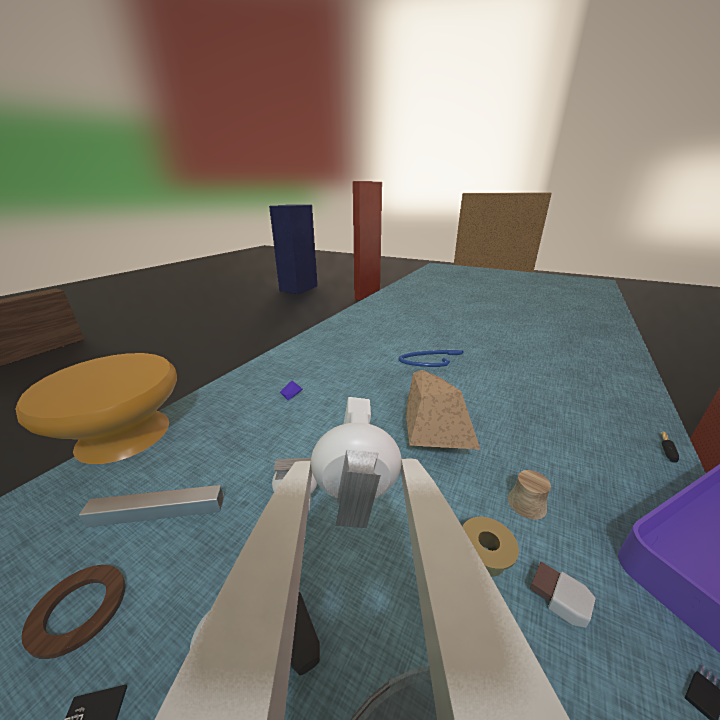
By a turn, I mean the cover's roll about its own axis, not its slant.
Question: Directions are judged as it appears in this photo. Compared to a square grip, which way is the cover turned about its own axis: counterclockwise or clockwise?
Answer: clockwise
